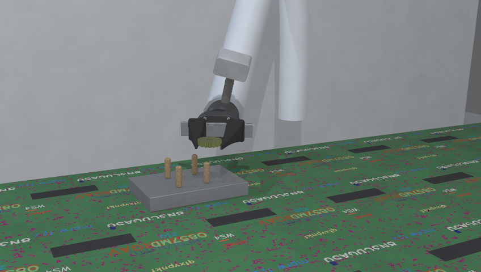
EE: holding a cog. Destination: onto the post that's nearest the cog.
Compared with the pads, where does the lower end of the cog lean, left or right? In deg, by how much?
Unclear from this view: somewhere between 13° left and 30° right. I'd look again from closer, or from another side.
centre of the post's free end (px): (206,162)
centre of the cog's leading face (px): (209,144)
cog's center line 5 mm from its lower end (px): (209,140)
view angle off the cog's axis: 74°
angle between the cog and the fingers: 90°
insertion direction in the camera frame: [-0.02, 0.97, 0.24]
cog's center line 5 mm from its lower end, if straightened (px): (209,140)
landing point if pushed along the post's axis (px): (209,161)
